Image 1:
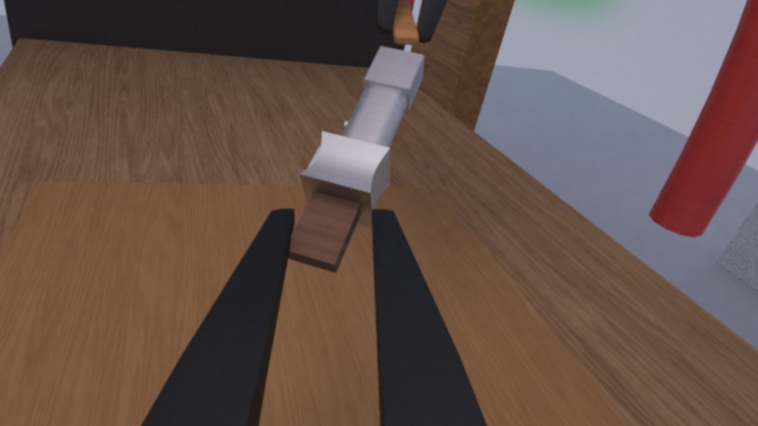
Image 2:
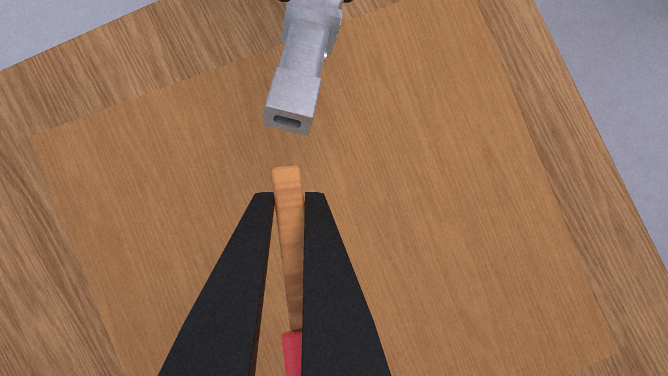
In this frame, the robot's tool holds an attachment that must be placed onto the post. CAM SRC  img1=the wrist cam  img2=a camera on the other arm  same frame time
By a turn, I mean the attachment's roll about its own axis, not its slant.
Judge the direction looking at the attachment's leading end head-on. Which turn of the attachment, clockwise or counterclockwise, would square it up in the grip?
counterclockwise
